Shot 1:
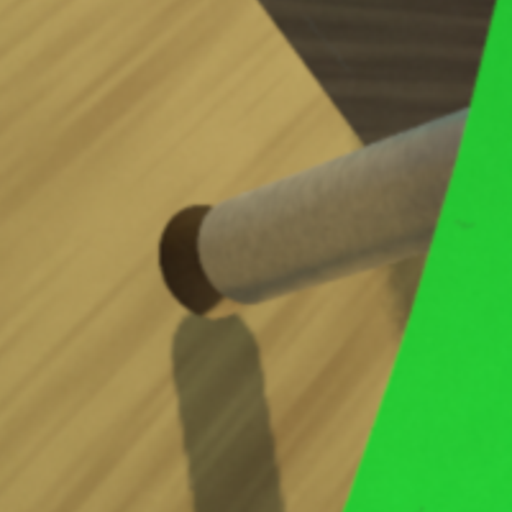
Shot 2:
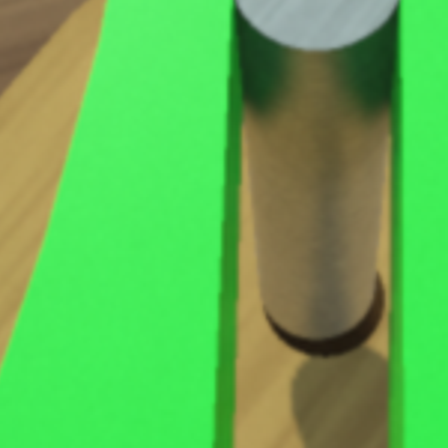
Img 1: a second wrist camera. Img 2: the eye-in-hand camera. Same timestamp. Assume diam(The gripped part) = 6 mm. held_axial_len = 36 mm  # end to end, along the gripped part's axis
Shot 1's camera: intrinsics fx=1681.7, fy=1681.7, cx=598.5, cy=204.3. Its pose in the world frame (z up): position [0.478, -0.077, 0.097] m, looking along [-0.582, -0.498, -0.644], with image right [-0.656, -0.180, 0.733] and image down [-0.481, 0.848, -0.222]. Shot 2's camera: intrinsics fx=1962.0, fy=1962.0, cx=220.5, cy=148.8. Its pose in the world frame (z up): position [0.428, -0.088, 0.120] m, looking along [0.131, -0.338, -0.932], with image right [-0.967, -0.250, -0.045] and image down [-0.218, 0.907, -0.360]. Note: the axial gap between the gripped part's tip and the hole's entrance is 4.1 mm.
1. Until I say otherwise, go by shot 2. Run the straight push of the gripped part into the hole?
Yes. It's lined up and straight, so push it straight in.
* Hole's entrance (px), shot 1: (208, 261)
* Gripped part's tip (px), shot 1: (244, 251)
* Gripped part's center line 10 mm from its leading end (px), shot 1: (361, 211)
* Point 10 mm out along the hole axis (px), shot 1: (318, 223)
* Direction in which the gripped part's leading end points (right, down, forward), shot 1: [-0.73, 0.22, 0.64]
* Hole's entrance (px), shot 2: (323, 298)
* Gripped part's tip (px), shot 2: (316, 282)
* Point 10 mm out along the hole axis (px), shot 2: (324, 239)
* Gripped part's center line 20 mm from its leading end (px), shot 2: (316, 142)
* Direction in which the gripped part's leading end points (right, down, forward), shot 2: [0.05, 0.36, 0.93]
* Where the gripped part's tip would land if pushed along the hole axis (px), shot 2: (316, 304)
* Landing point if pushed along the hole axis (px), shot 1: (202, 265)
